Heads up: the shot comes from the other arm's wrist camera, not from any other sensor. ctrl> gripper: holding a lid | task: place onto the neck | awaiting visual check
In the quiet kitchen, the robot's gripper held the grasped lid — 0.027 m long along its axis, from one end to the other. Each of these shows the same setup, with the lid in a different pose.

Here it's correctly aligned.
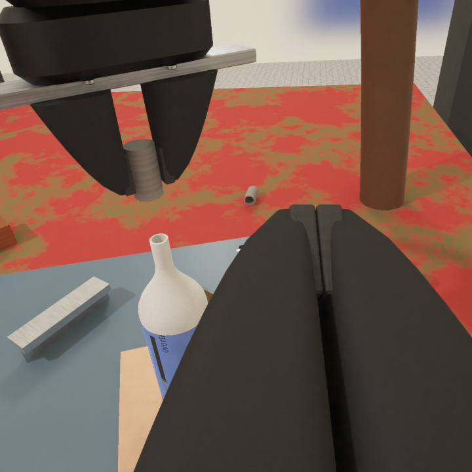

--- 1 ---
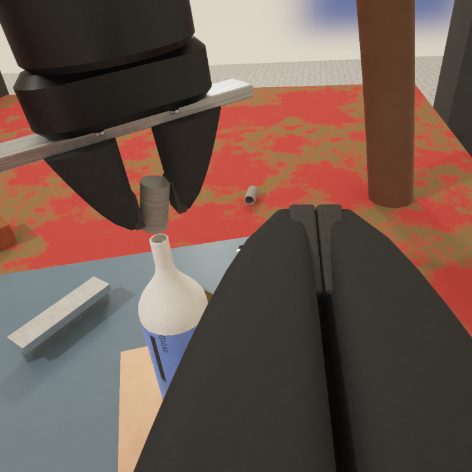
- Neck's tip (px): (158, 238)
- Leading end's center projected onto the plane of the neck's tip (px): (156, 237)

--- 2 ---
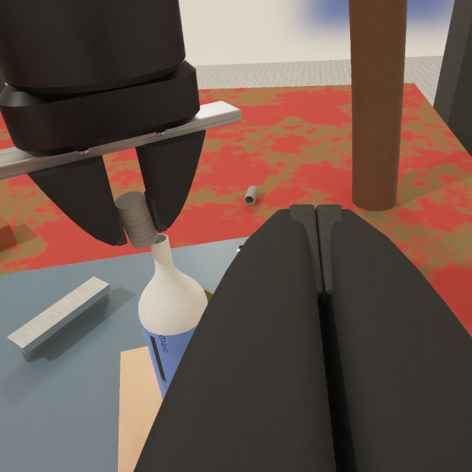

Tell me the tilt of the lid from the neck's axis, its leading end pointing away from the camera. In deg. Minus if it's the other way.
4.8
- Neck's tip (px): (158, 238)
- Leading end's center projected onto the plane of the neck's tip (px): (145, 241)

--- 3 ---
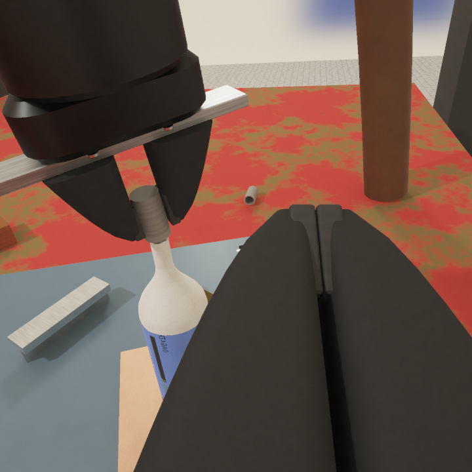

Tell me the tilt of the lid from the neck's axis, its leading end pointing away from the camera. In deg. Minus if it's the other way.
3.7
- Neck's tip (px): (158, 238)
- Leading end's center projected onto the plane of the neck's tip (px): (158, 238)

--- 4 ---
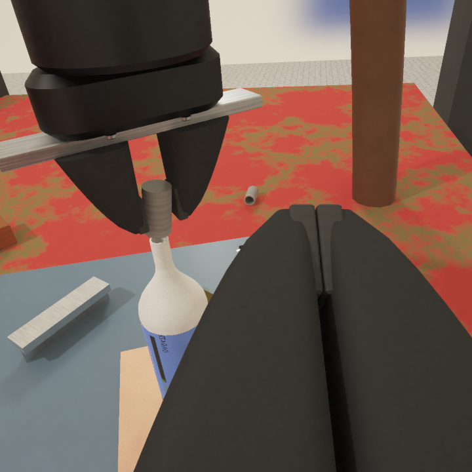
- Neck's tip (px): (158, 238)
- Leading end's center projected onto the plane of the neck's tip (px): (159, 240)

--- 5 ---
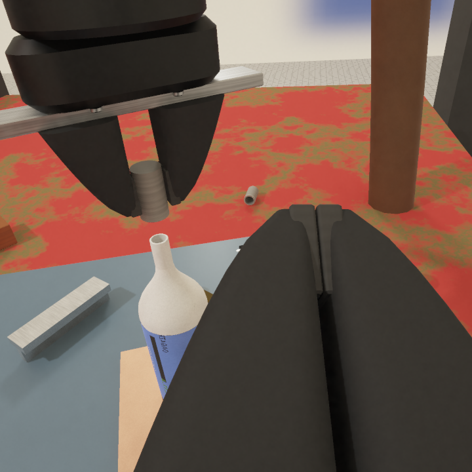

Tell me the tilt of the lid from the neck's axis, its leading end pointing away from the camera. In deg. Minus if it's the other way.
1.0
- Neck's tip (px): (158, 238)
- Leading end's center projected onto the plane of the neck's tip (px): (161, 243)

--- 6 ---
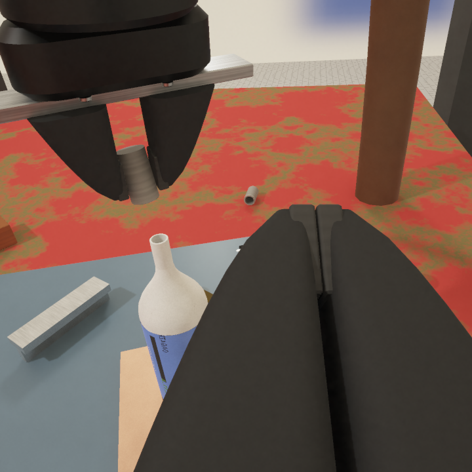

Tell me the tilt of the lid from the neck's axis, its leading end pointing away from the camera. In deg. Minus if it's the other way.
-7.8
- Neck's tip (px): (158, 238)
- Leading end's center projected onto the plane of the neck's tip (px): (153, 235)

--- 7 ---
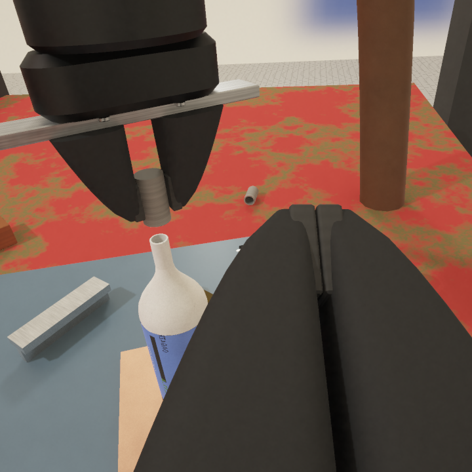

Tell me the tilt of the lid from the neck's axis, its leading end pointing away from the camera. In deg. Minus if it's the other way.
-2.0
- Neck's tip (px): (158, 238)
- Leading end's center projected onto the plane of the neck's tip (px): (161, 237)
